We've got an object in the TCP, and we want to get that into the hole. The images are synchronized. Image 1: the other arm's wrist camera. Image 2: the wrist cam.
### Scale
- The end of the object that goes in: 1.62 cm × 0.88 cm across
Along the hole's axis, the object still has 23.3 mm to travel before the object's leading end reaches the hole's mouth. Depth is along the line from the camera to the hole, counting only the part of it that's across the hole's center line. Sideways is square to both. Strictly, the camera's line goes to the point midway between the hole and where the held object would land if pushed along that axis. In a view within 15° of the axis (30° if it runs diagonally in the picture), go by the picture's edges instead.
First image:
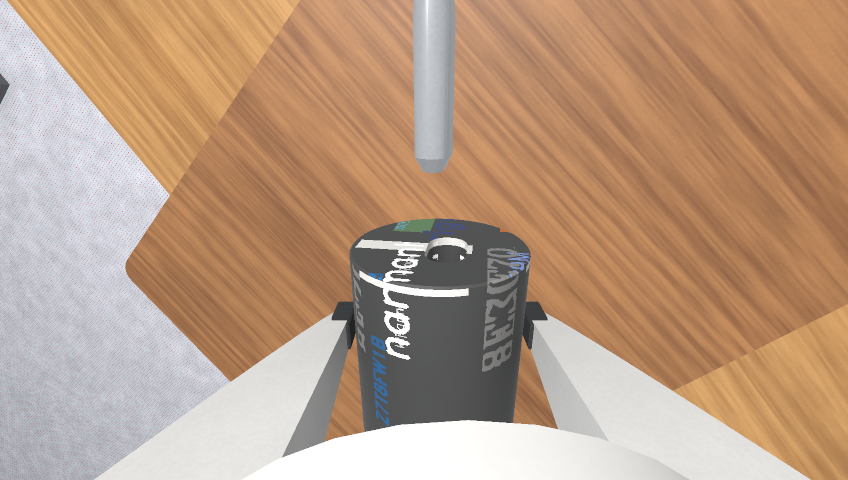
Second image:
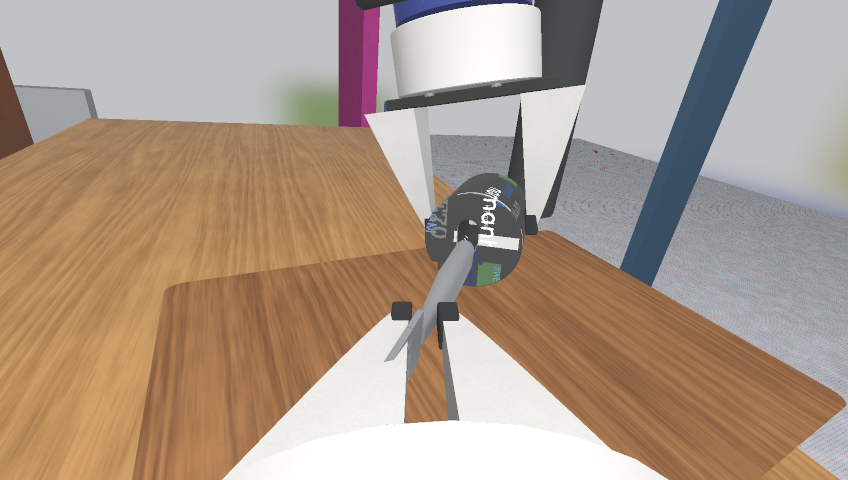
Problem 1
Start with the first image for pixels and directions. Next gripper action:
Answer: Turn the object 4° anticlockwise, as seen from its rear end. Move the object 3.8 mm to the right. Then push it straight in.
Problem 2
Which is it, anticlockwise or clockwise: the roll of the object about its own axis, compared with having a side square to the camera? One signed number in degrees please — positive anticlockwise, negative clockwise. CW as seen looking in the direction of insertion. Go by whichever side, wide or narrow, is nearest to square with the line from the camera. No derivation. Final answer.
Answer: -11
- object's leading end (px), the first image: [434, 169]
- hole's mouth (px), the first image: [446, 249]
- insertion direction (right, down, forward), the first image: [0.00, 0.93, 0.36]
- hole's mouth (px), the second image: [467, 236]
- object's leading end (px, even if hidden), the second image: [465, 253]
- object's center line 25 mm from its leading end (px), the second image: [453, 274]
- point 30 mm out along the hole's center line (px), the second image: [454, 256]
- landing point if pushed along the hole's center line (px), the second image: [474, 237]
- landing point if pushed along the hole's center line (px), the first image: [433, 248]
